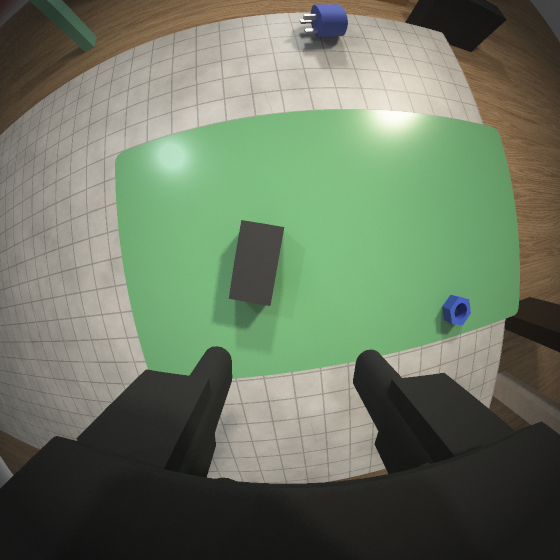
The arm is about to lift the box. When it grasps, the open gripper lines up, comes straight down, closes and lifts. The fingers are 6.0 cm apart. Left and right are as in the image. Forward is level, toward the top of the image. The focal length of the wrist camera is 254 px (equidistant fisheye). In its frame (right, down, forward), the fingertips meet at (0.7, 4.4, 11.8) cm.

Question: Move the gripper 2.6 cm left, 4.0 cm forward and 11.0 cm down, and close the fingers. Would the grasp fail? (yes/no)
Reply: no

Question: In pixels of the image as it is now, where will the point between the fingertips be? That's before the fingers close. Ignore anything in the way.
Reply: (257, 268)
